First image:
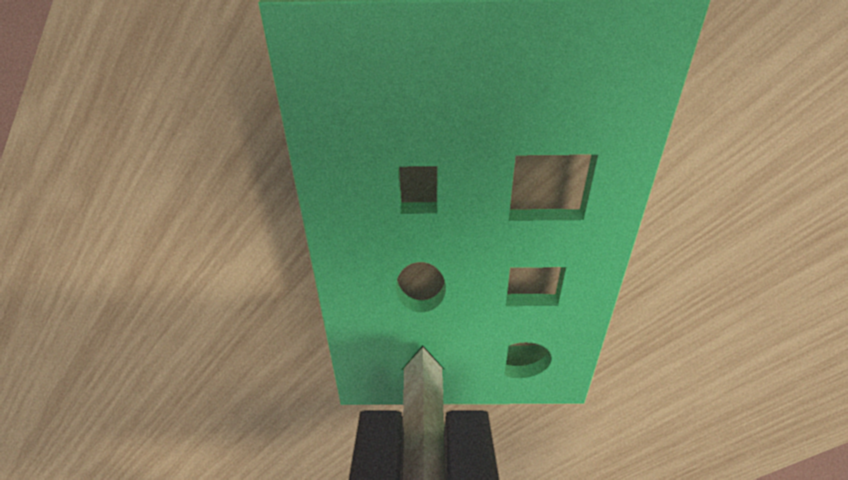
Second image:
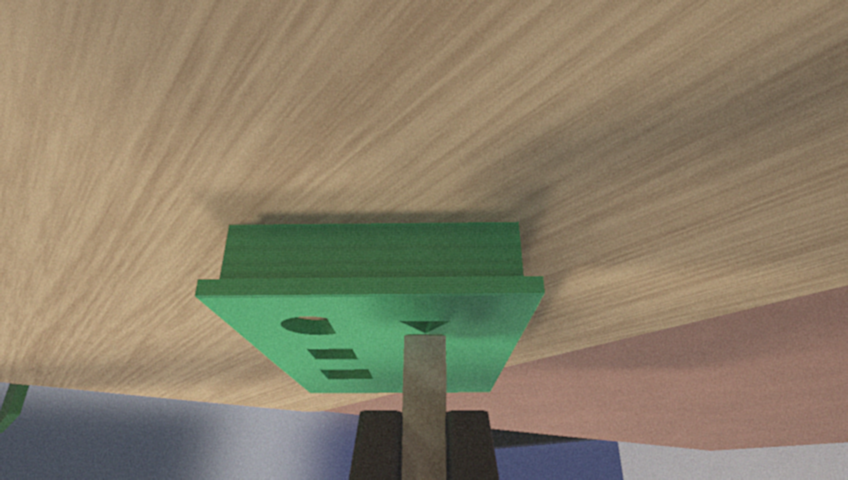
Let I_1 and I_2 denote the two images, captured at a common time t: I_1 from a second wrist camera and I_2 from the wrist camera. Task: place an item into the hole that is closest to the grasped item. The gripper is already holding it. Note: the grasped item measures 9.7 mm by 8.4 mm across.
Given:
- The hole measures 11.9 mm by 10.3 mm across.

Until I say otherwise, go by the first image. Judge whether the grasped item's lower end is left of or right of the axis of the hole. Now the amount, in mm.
0.0 mm

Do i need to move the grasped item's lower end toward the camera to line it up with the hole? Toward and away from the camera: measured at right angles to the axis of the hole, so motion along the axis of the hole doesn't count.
no

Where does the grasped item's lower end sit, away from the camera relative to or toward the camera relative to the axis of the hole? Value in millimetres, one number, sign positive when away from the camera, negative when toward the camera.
-3.1
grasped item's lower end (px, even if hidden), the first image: (423, 359)
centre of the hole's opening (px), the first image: (422, 361)
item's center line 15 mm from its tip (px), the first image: (423, 412)
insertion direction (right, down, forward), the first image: [0.00, -0.64, 0.77]
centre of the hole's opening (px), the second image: (425, 325)
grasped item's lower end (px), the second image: (425, 336)
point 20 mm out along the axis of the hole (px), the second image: (425, 415)
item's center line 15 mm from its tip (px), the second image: (424, 402)
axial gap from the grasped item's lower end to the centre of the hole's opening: 1.8 mm
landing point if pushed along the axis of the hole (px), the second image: (424, 329)
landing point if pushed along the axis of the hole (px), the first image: (423, 354)
